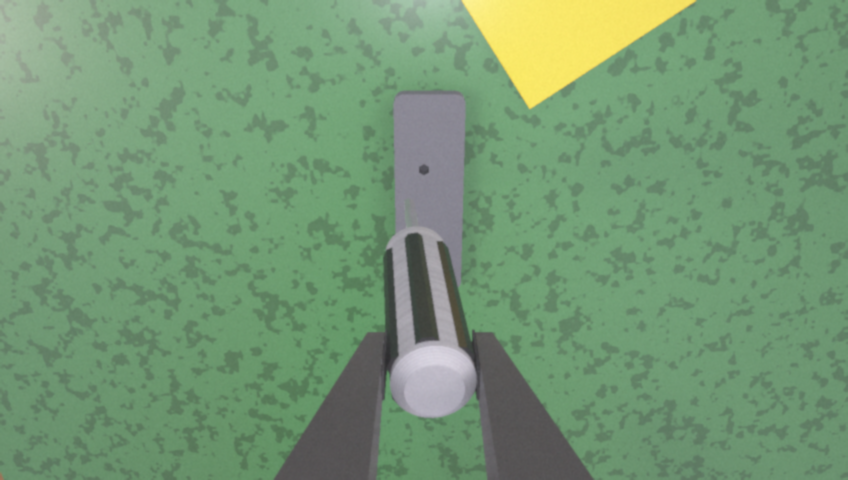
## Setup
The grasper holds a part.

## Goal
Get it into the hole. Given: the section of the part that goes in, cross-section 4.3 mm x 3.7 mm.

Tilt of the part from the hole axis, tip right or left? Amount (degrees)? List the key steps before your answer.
Tip at (409, 202)
50 mm back along its center line: (417, 260)
If it were straight, that would be at (406, 260)
The difference has a component of 10.7 px right
At about 3.24 px/mm, that's 10.7 / 3.24 = 3.3 mm
Its tail end leans asin(3.3 / 50) = 4° that way, so its tip points left
=> 4 degrees left
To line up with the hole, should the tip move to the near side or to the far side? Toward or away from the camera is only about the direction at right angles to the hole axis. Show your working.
Tip at (409, 202), hole at (423, 169)
Gap along the axis ≈ 28.5 mm
Pushed straight in, it lands at (410, 178)
Its miss has a component of 8.8 px to the far side
Scale that way ≈ 2.29 px/mm
Offset = 8.8 / 2.29 = 3.8 mm
=> near side
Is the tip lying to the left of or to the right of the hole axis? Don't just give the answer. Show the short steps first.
Tip at (409, 202), hole at (423, 169)
Gap along the axis ≈ 28.5 mm
Pushed straight in, it lands at (410, 178)
Its miss has a component of 13.5 px left
Scale that way ≈ 2.4 px/mm
Offset = 13.5 / 2.4 = 5.6 mm
=> left
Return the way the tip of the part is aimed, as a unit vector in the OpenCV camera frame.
[-0.07, -0.40, 0.92]
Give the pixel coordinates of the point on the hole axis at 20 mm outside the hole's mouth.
(424, 185)
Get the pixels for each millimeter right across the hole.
2.4
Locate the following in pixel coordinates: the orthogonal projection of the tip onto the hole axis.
(424, 193)
